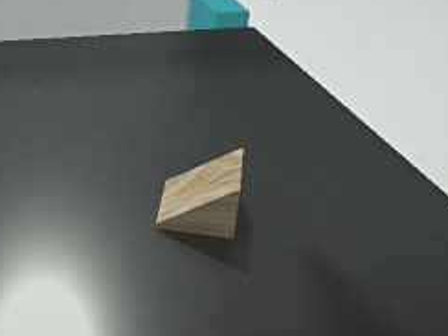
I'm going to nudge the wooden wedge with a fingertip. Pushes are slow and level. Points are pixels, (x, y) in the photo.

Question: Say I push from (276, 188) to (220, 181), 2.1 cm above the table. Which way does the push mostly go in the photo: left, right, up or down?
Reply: left

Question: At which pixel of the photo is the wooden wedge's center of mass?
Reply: (209, 196)

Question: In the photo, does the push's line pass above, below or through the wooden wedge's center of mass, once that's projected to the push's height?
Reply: Through it

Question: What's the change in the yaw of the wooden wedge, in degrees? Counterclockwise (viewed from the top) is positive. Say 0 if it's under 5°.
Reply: 0
